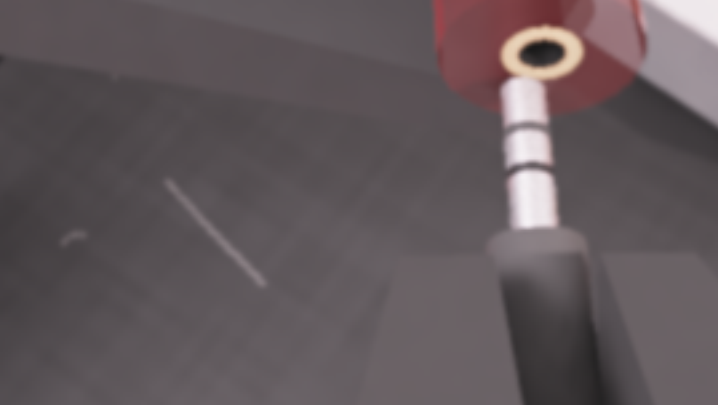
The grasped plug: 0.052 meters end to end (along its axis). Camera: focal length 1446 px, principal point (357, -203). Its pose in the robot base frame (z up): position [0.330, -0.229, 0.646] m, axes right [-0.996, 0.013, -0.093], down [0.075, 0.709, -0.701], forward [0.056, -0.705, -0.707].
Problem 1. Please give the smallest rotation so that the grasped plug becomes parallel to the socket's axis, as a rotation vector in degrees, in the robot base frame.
[9, 0, 1]
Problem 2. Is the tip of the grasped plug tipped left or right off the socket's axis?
right
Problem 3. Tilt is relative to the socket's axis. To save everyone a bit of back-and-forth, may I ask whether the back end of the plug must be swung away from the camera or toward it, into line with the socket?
Toward
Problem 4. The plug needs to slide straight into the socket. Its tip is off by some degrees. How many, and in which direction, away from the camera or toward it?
9 degrees, toward the camera.
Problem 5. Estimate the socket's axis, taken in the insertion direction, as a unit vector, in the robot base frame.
[0.00, -1.00, -0.06]
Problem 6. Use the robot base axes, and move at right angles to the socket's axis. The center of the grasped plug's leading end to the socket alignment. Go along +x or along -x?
-x
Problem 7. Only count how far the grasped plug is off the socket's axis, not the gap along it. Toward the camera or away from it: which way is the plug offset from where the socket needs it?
Away
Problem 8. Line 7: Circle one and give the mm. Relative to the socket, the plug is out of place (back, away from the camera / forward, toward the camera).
Back, away from the camera, 2.9 mm
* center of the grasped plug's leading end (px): (522, 83)
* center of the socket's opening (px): (542, 53)
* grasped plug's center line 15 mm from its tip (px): (536, 258)
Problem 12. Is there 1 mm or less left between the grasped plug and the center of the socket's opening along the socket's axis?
yes
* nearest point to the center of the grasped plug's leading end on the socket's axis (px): (542, 60)
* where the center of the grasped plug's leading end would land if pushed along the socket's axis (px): (521, 77)
